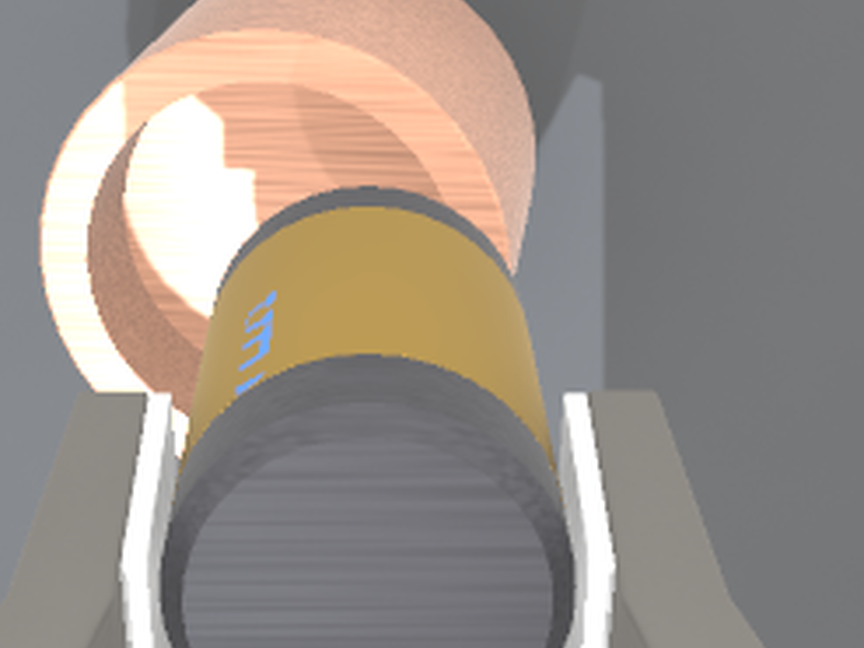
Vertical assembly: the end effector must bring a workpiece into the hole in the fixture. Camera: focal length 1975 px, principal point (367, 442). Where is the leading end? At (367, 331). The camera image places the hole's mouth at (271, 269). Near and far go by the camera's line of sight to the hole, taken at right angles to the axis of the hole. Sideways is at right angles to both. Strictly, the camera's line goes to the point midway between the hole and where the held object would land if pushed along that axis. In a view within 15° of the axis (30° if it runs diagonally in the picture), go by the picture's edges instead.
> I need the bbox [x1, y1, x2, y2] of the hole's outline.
[86, 82, 458, 441]
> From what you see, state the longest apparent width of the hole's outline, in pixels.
380 px
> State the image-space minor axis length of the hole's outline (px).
350 px
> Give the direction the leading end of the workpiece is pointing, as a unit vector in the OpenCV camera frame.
[0.00, -0.41, 0.91]
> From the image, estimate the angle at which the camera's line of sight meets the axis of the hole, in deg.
22°
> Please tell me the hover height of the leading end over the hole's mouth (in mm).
4.5 mm
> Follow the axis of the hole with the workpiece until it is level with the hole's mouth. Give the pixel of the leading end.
(373, 316)
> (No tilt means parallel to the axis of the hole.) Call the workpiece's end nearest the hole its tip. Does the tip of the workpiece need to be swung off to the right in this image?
Yes.
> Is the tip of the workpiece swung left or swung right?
It's swung left.
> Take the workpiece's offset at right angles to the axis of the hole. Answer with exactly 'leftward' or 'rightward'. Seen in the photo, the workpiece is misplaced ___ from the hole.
rightward
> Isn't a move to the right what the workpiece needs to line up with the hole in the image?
No
